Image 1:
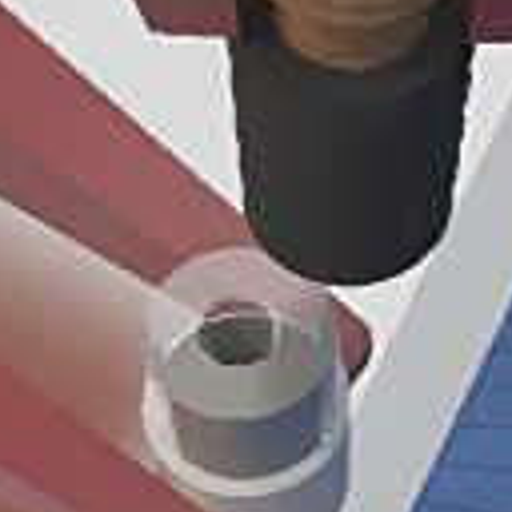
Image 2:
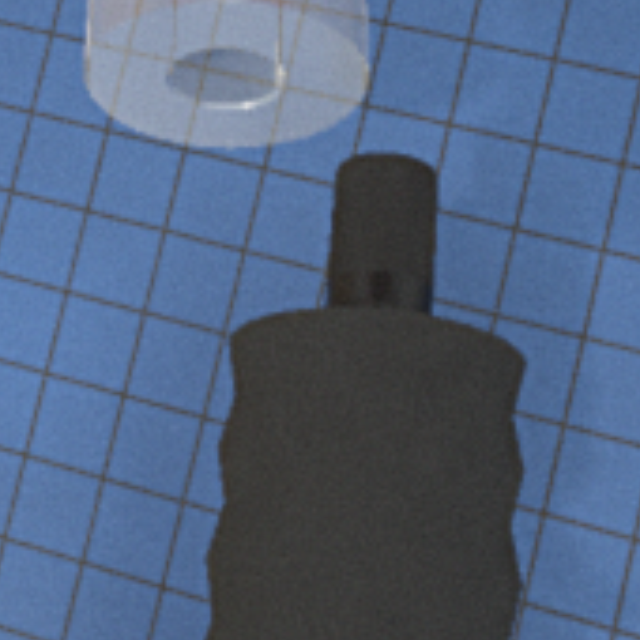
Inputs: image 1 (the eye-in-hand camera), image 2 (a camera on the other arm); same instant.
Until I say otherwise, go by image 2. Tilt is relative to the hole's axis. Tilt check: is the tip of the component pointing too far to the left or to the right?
right
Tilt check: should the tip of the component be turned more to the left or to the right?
left
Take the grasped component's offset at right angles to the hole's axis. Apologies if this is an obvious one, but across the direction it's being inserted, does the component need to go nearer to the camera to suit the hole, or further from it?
nearer
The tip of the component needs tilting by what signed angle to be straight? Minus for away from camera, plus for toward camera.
-3.4°
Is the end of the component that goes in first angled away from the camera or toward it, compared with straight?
toward
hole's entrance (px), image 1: (239, 331)
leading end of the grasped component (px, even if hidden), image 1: (346, 252)
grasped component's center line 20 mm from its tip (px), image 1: (348, 164)
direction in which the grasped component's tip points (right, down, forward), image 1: [-0.02, 0.45, 0.90]
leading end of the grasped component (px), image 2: (387, 172)
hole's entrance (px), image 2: (226, 80)
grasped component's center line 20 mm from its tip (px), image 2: (371, 433)
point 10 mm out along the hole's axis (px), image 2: (223, 201)
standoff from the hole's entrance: 4 mm
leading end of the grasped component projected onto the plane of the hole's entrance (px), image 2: (385, 121)
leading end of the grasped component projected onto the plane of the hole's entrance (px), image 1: (346, 273)
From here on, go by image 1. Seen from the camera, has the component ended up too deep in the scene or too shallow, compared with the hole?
Too deep
